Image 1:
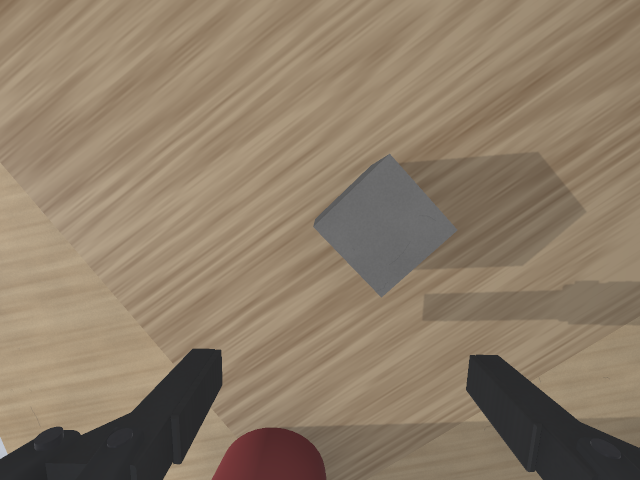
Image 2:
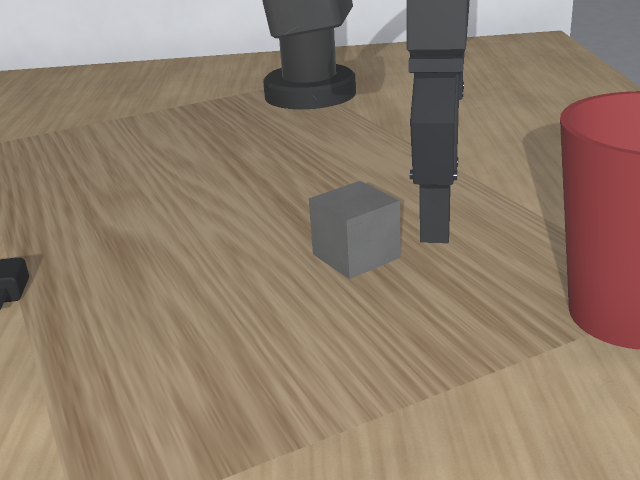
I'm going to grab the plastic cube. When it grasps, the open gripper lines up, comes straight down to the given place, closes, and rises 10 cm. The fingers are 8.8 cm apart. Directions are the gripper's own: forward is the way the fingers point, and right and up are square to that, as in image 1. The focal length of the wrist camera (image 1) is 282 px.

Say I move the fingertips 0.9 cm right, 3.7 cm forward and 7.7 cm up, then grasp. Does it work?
No

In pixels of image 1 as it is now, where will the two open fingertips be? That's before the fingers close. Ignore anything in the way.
(266, 159) and (463, 163)
